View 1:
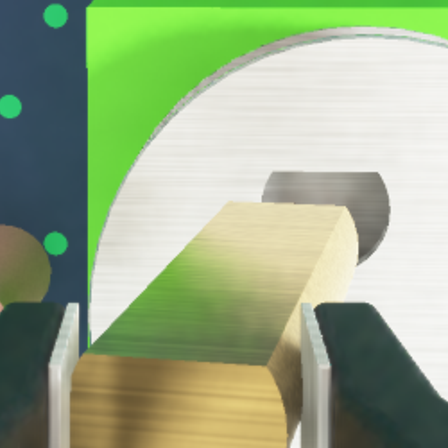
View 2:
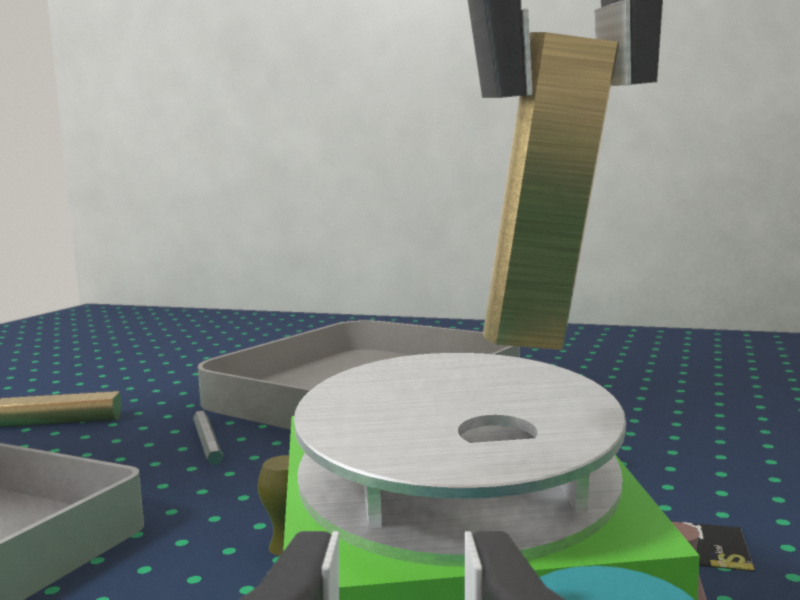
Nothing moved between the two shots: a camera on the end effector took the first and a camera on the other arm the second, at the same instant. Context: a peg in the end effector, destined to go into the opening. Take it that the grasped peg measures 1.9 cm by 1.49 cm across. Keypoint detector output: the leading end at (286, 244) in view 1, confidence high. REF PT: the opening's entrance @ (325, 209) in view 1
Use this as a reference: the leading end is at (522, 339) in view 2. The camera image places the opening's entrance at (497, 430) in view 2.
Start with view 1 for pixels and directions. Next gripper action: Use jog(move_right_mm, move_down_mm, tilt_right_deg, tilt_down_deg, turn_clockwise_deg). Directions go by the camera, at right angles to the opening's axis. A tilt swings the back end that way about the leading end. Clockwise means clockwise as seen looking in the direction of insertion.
jog(5.8, 0.2, 8, 1, 0)
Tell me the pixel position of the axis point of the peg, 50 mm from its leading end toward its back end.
(214, 359)
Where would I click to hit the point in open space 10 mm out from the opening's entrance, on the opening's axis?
(327, 224)
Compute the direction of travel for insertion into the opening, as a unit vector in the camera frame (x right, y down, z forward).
[0.07, 0.01, 1.00]
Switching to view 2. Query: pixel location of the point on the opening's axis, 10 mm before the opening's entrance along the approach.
(497, 392)
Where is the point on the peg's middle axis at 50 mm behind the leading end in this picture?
(559, 123)
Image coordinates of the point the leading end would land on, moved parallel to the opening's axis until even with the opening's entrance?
(521, 429)
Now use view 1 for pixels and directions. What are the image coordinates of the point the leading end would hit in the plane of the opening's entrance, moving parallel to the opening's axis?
(286, 207)
